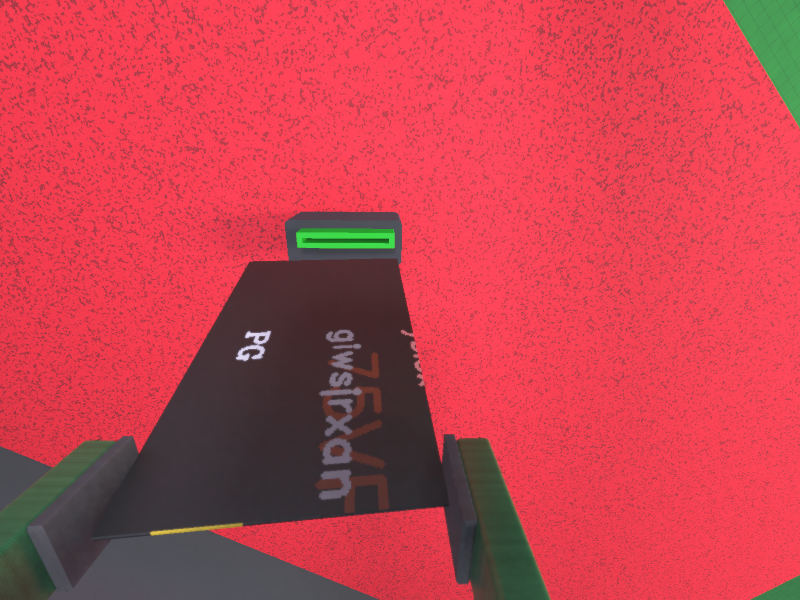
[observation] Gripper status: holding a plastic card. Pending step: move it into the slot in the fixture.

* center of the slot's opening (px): (345, 240)
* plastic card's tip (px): (325, 260)
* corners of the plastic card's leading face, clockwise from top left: (253, 260), (393, 258), (393, 260), (254, 263)
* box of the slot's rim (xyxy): [301, 238, 389, 243]
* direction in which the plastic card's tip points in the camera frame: [-0.10, -0.56, 0.82]
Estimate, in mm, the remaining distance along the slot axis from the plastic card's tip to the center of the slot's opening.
Can't tell exactly from nearly end-on: probably 82 to 104 mm. A look from the side would help.
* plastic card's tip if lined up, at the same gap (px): (321, 294)
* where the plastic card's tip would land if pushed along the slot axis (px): (348, 219)
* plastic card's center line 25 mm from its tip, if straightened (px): (311, 284)
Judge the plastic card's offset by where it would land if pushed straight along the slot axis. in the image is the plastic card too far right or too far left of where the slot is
too far right
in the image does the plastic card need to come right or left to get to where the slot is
left
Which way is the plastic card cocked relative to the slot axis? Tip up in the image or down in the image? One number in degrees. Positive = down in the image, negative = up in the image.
-12
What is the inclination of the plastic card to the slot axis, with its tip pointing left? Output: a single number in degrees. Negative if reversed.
+3
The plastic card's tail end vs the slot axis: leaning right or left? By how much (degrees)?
right, 3 deg
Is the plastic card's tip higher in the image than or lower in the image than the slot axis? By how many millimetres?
higher, 13.7 mm
